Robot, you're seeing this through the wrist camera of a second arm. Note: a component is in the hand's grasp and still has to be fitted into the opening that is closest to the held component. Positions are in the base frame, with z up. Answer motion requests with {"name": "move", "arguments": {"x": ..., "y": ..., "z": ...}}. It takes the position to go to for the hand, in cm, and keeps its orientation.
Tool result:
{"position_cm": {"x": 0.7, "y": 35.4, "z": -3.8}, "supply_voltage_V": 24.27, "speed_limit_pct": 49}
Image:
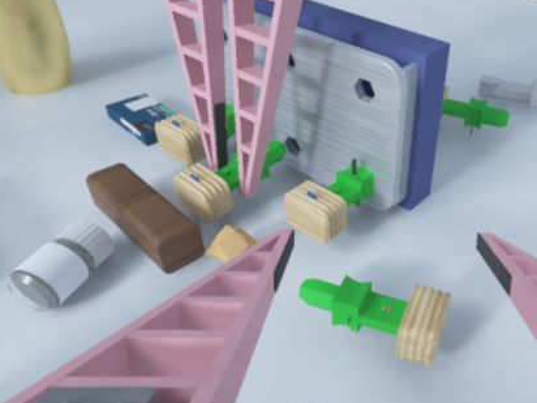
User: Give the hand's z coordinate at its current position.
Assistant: -3.8 cm
